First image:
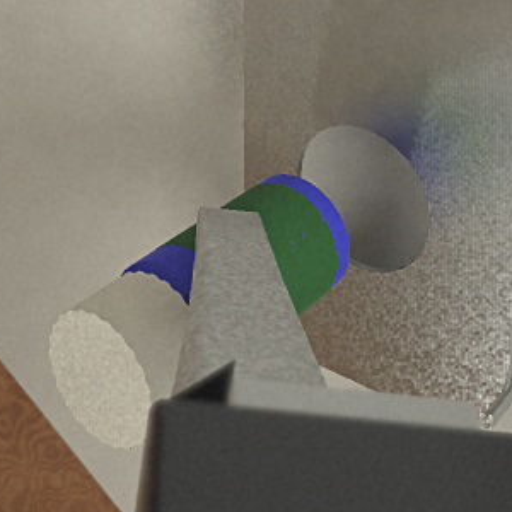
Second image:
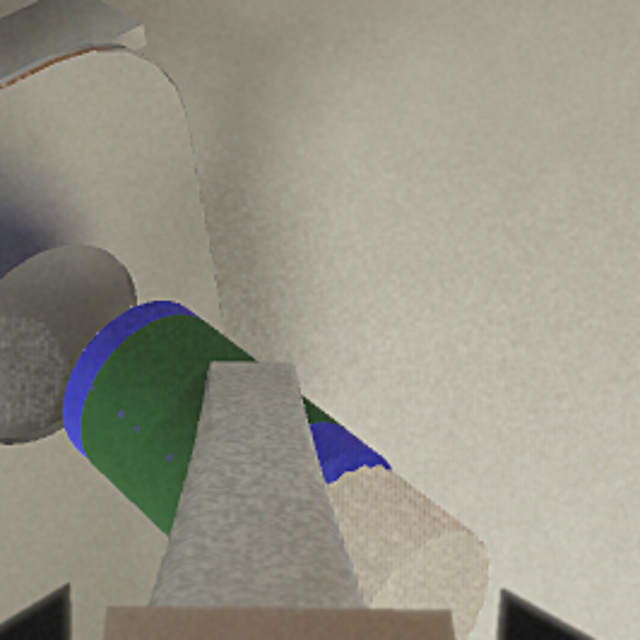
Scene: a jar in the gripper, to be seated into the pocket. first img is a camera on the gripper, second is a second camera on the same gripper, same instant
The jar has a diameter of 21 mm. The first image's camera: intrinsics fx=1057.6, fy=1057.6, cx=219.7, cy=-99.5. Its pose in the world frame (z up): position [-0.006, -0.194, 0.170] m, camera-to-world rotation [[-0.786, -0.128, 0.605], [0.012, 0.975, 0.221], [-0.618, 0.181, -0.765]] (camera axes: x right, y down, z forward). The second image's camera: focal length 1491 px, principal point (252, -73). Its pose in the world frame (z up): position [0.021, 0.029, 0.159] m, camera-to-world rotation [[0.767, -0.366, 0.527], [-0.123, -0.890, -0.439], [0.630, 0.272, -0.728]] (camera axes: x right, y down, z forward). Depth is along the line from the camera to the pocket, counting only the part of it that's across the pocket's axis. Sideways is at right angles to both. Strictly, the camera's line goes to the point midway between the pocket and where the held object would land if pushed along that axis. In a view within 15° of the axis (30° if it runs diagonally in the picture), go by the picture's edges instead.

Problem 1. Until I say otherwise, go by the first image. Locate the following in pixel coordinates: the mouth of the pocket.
(360, 199)
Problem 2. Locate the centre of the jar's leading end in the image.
(304, 227)
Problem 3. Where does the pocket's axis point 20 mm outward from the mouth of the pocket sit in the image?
(298, 247)
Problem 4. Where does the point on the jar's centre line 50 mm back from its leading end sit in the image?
(100, 377)
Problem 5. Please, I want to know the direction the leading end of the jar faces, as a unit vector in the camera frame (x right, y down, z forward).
[0.62, -0.18, 0.76]
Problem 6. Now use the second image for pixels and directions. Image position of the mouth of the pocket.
(48, 345)
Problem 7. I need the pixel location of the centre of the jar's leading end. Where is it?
(126, 371)
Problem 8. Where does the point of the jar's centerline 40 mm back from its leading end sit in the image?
(348, 561)
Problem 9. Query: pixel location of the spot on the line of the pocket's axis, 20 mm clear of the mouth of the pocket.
(138, 425)
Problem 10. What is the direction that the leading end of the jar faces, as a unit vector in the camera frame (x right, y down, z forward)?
[-0.63, -0.27, 0.72]
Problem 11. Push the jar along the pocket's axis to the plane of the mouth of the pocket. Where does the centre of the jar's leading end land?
(70, 323)
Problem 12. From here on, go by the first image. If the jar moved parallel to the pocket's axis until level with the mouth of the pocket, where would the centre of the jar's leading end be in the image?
(342, 198)
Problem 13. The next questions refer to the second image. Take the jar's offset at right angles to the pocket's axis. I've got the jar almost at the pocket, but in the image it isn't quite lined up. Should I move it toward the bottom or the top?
bottom
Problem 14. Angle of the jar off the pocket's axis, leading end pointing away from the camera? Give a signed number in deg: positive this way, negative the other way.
0
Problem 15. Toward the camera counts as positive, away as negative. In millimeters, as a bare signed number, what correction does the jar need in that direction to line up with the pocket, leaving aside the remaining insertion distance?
0.6
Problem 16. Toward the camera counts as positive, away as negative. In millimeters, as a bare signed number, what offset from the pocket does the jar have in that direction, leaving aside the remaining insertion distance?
-0.6
